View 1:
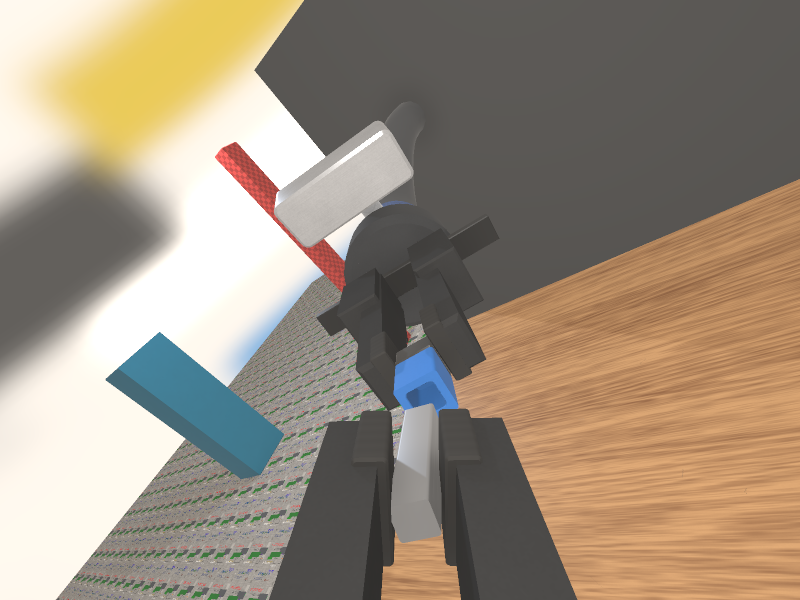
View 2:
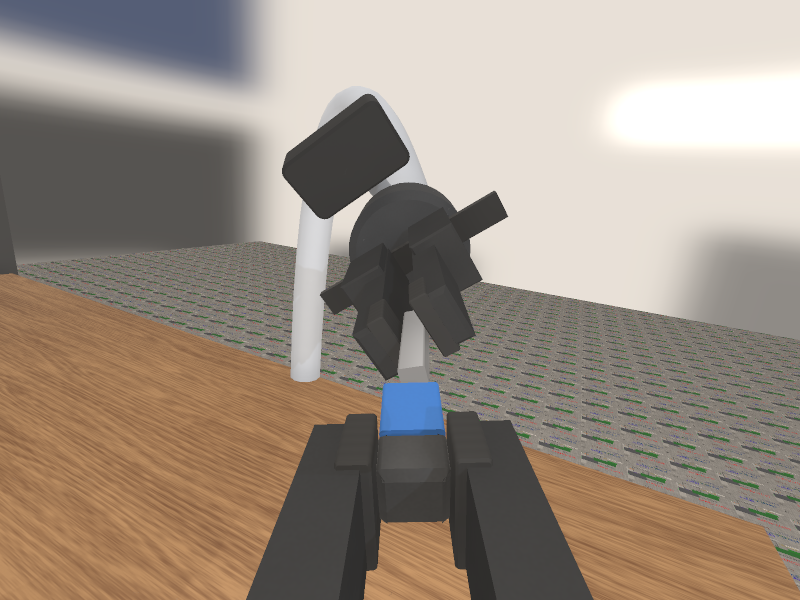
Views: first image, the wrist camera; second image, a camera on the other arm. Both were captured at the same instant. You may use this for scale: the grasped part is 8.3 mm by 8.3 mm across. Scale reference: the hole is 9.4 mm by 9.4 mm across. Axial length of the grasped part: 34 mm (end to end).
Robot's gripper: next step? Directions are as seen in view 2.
Swing the grasped part's back end 4° left and 4° away from the camera, pivoting on its tip. Twist it 11° counterclockwise, as seen from its back end. Move the grasped part 0.9 mm left and 1.0 mm away from the camera. Then slide it straight in.

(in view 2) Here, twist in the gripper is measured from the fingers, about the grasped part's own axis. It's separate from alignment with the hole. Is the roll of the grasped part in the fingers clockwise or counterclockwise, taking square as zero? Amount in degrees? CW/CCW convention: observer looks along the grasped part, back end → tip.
18° counterclockwise
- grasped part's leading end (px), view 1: x=423, y=419
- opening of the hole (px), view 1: x=426, y=400
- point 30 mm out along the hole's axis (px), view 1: x=432, y=470
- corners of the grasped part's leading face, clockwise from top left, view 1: x=403, y=410, x=432, y=402, x=442, y=429, x=413, y=436
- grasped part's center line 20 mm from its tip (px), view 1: x=418, y=469
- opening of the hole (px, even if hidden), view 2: x=411, y=405
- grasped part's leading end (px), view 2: x=413, y=378
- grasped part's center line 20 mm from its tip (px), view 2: x=415, y=340
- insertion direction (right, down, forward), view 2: [-0.01, 0.40, -0.92]
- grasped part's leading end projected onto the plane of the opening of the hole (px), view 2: x=414, y=402
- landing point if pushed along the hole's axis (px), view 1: x=421, y=398

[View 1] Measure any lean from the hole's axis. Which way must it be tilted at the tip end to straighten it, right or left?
left

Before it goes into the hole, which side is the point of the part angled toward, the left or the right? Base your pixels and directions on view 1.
It's angled toward the right.

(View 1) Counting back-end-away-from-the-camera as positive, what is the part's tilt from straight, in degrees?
-2 degrees

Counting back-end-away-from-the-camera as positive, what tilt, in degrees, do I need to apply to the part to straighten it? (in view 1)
2 degrees
